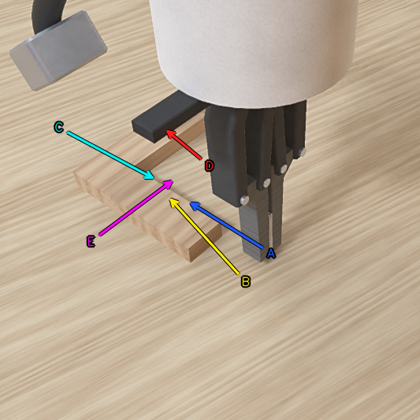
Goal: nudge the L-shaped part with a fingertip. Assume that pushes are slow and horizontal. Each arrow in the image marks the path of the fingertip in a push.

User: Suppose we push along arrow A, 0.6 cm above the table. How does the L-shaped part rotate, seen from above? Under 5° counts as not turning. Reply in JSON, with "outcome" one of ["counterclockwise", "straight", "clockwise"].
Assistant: {"outcome": "straight"}
